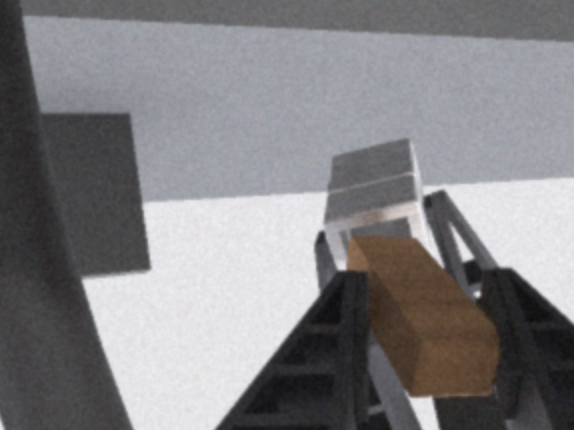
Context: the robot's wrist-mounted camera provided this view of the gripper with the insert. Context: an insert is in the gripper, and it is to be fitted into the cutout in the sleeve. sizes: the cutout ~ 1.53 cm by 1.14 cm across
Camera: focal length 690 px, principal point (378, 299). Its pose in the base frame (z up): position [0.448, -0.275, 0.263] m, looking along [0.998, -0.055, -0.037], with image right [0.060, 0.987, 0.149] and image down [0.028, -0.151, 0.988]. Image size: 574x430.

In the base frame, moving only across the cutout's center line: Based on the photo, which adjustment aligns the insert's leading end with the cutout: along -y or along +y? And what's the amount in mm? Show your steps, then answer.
Move right ≈ 0.2 mm, along [0.06, 0.99, 0.14]
Move to the far side ≈ 0.0 mm, along [0.58, -0.15, 0.80]
y: 0.2 × 0.99 + 0.0 × -0.15 = 0.2 mm
Answer: +y, 0.2 mm

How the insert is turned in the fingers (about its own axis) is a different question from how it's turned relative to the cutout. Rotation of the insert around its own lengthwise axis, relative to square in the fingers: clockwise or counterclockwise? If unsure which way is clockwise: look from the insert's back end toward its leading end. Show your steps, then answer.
Across its leading end, its midline runs from (350, 257) to (405, 258)
Square in the fingers, that would run from (350, 262) to (406, 253)
So it's rolled about 10° clockwise
Answer: Clockwise

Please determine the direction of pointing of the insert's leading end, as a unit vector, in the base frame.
[0.81, -0.27, -0.53]

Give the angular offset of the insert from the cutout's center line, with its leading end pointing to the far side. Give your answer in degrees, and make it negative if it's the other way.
5

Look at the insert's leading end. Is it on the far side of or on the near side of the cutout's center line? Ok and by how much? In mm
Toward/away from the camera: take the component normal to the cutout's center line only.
0.0 mm

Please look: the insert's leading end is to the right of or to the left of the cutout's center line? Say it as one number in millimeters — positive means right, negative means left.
-0.2

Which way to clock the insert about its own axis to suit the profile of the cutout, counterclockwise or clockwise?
Counterclockwise

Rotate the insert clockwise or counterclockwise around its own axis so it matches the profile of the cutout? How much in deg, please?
Counterclockwise, 24°

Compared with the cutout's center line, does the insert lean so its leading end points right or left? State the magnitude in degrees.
Left, 17°

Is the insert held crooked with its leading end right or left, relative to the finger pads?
Left
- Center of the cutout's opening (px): (379, 246)
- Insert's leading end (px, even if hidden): (378, 258)
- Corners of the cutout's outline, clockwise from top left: (339, 232), (406, 216), (418, 260), (353, 274)
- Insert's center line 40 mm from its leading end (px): (447, 353)
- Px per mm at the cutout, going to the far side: 3.9
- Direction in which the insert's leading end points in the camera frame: [-0.29, -0.46, 0.84]
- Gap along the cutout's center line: 5.1 mm
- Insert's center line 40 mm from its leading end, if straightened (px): (379, 376)
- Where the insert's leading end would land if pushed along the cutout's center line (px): (378, 246)
